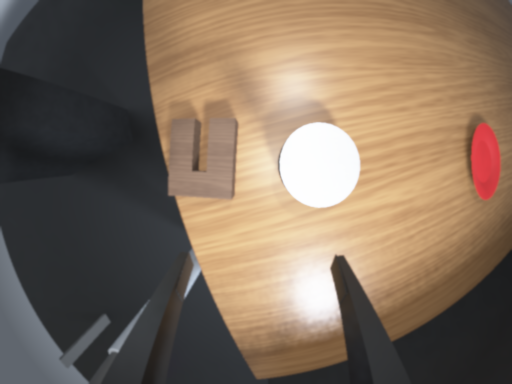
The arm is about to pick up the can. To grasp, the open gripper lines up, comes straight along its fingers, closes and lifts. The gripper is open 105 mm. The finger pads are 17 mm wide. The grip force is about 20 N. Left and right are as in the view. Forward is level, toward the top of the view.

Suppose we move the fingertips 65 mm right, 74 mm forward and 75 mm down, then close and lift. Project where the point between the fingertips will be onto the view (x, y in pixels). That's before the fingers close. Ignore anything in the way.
[324, 161]

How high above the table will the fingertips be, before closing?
26 mm

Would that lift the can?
Yes
